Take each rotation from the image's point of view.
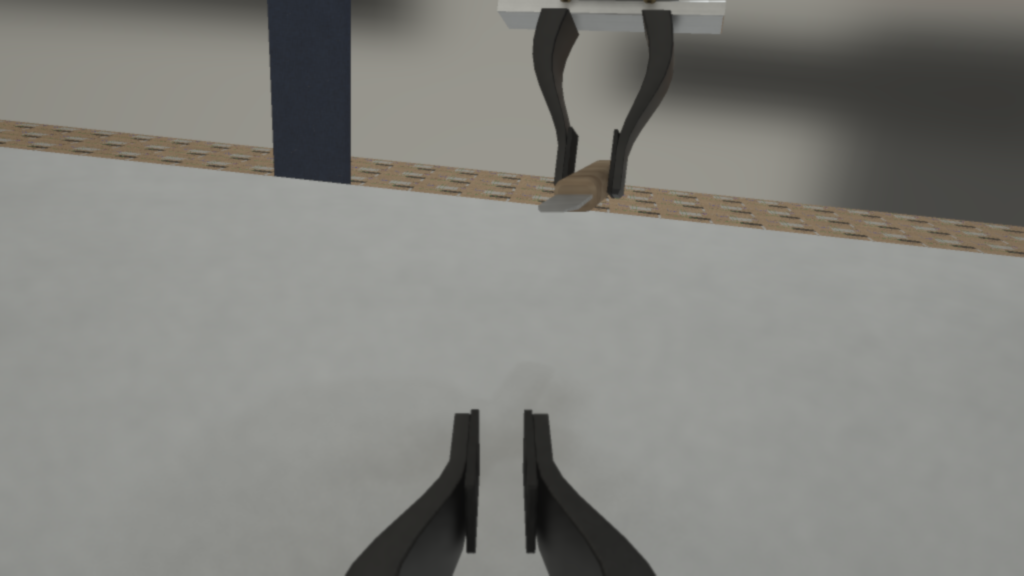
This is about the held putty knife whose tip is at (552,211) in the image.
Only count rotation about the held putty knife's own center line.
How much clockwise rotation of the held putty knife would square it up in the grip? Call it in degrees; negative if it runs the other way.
+6

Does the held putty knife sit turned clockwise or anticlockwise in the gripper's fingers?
Anticlockwise
